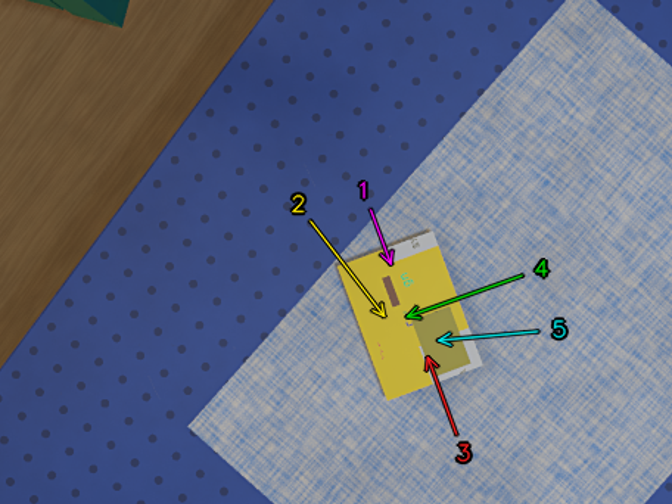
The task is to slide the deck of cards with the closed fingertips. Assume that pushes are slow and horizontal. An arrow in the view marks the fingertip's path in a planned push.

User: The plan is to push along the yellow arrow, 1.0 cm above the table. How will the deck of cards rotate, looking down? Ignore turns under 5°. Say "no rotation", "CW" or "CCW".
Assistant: CCW
